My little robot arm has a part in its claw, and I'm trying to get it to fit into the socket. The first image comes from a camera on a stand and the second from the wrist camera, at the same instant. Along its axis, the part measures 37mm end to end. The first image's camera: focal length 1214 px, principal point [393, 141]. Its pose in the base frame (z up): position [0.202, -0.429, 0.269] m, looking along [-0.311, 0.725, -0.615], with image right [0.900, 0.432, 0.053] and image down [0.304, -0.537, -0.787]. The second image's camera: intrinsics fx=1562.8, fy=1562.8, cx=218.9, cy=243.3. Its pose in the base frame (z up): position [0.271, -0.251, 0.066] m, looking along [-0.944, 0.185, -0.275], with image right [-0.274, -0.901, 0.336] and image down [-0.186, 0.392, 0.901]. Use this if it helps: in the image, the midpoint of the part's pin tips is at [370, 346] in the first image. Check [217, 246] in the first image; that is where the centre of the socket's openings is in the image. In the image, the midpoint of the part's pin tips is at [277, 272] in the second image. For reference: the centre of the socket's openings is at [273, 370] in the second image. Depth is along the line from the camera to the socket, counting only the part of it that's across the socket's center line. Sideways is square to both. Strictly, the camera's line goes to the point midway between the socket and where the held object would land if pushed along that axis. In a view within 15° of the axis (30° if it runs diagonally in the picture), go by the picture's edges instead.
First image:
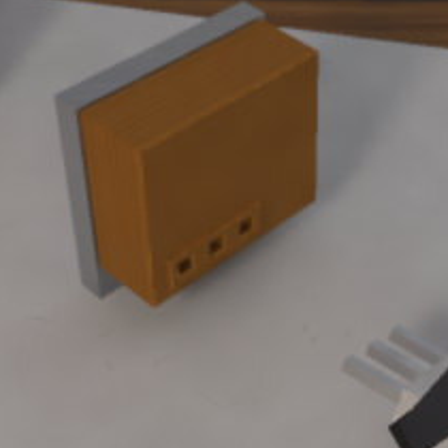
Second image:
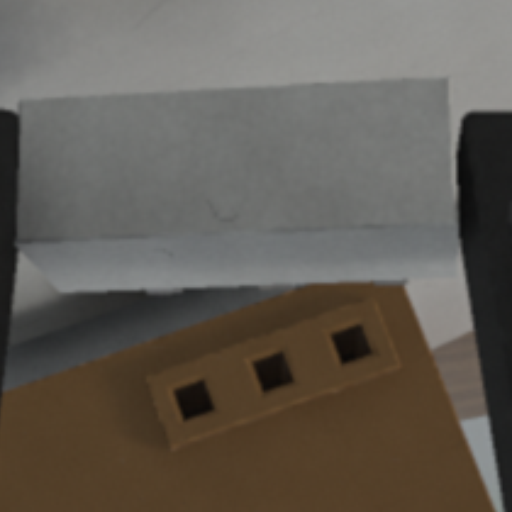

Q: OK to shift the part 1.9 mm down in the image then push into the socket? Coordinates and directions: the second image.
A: Not yet. That move goes the wrong way. Swing the part's tail end 7° right, pivoting on its leading end. Roll it 20° counterclockwise, as seen from its tail end. Move the part 1.9 mm up in the image. Then guide it straight in.
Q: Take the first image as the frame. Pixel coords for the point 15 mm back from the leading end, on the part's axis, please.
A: [416, 374]
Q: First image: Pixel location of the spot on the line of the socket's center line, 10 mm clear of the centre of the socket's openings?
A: [241, 263]
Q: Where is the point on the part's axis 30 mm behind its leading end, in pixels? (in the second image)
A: [241, 184]
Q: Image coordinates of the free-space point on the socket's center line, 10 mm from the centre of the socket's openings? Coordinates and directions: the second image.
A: [273, 355]
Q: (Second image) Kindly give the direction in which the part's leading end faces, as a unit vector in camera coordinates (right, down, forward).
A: [0.14, 0.27, 0.95]
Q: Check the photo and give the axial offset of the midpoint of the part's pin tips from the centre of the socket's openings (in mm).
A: 59.4 mm
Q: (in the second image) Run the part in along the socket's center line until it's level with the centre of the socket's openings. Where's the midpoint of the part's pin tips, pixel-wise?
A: [270, 384]
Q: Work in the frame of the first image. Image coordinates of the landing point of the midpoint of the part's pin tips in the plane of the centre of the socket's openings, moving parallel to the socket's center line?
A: [220, 240]
